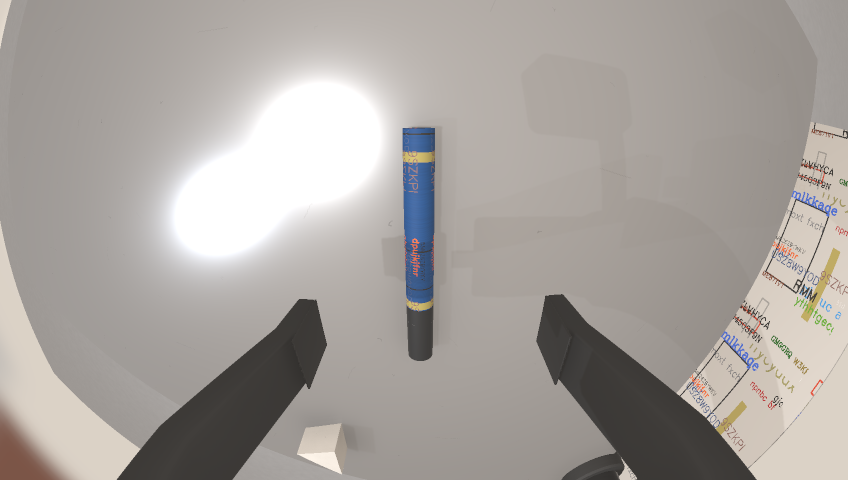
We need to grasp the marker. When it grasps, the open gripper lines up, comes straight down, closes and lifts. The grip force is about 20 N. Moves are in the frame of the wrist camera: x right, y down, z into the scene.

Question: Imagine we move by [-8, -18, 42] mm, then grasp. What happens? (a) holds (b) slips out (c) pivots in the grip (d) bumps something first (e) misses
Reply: e

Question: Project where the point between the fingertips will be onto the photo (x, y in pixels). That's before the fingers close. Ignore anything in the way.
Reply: [415, 268]

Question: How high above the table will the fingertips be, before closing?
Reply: 21 mm

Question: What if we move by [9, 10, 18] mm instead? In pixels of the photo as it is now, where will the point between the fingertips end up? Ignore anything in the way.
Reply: [451, 334]

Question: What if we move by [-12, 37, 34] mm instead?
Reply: [406, 373]

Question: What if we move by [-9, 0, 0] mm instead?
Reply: [408, 324]

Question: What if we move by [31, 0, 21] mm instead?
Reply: [496, 311]

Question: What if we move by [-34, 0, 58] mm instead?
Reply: [370, 297]
